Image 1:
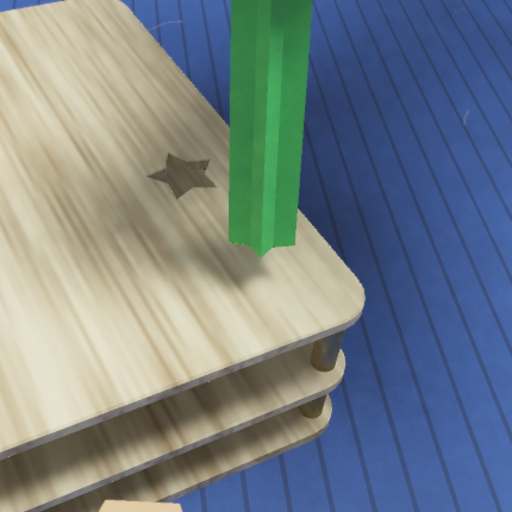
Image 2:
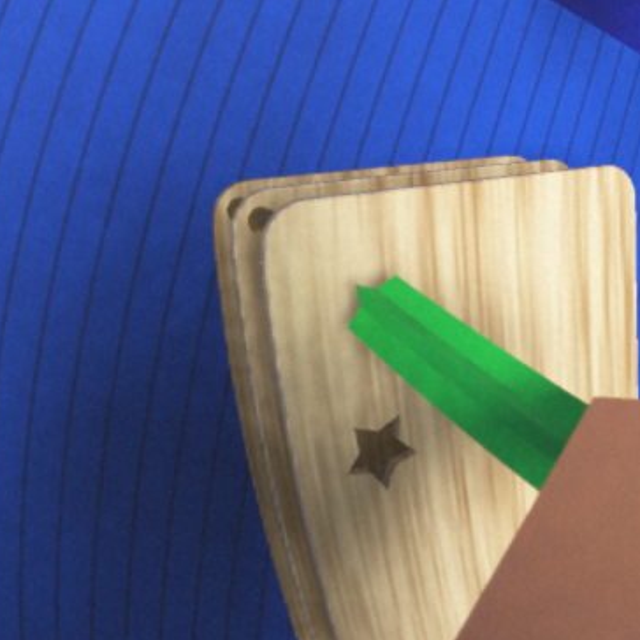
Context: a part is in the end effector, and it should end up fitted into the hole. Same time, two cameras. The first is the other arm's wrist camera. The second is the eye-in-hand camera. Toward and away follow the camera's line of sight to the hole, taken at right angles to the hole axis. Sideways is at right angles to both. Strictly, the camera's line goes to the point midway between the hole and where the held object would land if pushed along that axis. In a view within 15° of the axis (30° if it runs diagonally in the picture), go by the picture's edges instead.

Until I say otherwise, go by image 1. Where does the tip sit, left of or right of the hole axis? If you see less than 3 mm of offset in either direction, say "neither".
right
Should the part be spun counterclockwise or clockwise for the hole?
Clockwise
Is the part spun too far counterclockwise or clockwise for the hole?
Counterclockwise
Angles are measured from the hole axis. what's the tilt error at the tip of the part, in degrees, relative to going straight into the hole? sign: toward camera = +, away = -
+7.4°
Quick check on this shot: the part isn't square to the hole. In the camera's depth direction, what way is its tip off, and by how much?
Toward the camera, 7.4°
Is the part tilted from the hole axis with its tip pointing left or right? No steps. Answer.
right
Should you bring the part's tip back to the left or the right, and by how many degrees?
The left, 4.7°
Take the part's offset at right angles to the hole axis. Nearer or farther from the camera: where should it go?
farther
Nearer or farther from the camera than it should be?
nearer
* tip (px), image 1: [261, 239]
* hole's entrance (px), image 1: [183, 174]
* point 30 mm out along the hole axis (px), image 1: [191, 44]
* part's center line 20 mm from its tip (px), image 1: [266, 139]
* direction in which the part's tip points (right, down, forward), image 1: [0.01, 0.80, 0.59]
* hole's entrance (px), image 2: [381, 452]
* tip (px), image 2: [377, 307]
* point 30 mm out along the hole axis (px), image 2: [473, 523]
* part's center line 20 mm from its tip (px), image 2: [441, 358]
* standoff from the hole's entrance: 7.5 mm
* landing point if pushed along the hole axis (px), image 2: [358, 297]
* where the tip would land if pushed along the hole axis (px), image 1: [257, 268]
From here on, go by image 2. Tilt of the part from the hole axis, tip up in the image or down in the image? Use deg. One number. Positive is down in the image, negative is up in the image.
-6.2
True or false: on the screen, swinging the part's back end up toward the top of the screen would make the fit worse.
False
